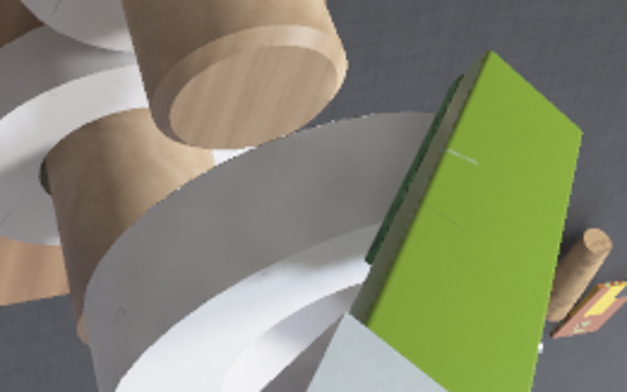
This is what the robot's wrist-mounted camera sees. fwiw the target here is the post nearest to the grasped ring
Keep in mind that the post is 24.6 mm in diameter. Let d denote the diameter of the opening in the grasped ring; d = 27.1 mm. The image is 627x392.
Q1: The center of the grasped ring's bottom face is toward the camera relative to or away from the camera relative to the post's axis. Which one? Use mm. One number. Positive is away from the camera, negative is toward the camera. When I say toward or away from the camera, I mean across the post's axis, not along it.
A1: +0.4
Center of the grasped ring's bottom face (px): (316, 244)
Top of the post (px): (257, 99)
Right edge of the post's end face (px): (336, 72)
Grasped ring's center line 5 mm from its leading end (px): (328, 280)
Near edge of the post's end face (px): (240, 52)
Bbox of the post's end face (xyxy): [170, 45, 337, 150]
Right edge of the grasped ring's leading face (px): (507, 167)
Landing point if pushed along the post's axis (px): (265, 98)
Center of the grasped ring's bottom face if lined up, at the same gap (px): (307, 246)
